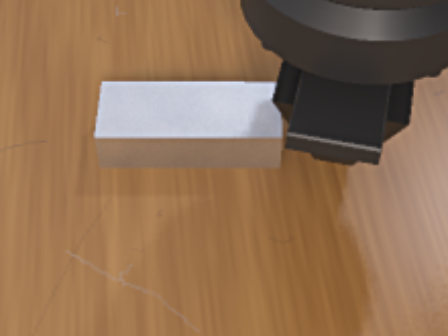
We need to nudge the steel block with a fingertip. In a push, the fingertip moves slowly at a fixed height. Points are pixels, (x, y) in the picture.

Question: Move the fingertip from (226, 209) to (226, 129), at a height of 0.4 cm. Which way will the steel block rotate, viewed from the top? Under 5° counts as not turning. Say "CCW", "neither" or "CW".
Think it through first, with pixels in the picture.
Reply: In the picture, it goes mostly up.
The center of mass is at (190, 124). Projected to the push's height, it's at (190, 131).
The push's line passes right of the center of mass.
Pushing up, right of the center of mass, turns it counterclockwise.
Answer: CCW
